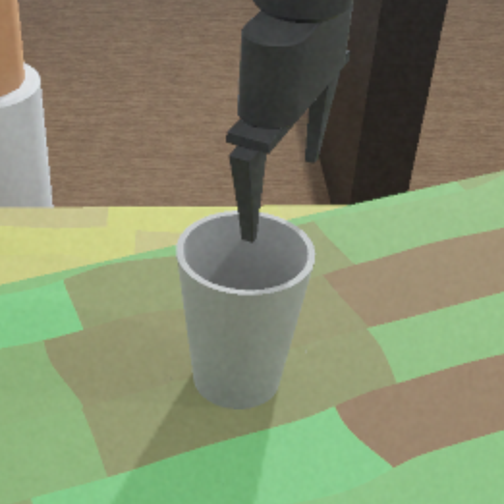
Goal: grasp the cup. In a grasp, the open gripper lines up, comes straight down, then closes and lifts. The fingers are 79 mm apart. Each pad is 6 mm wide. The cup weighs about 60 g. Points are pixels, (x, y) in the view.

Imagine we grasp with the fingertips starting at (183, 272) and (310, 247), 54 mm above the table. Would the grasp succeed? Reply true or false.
false
